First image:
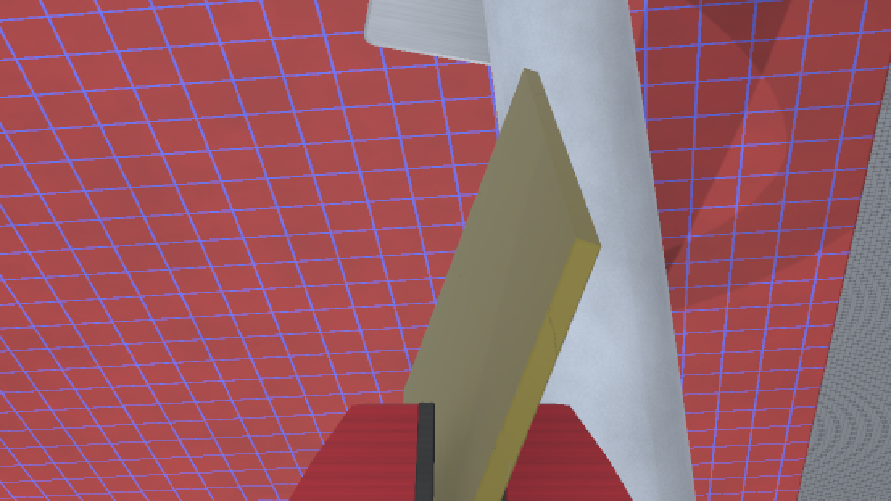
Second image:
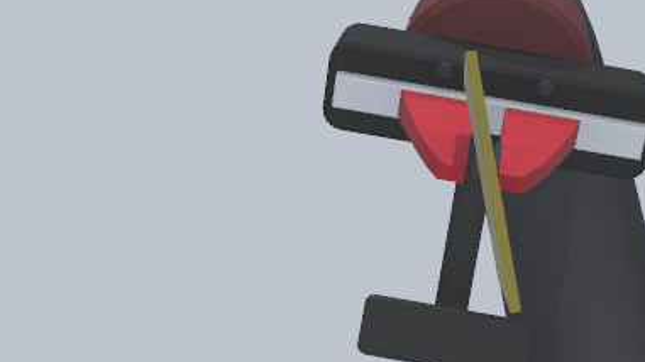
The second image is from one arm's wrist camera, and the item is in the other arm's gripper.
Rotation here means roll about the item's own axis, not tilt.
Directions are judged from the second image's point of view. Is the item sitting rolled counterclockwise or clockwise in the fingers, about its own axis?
counterclockwise
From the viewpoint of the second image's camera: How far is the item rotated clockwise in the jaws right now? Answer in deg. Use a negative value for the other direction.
-20
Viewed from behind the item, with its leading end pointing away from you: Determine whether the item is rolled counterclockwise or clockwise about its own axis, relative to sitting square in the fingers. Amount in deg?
clockwise, 20°
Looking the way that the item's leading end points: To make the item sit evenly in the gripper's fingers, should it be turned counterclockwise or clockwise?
counterclockwise
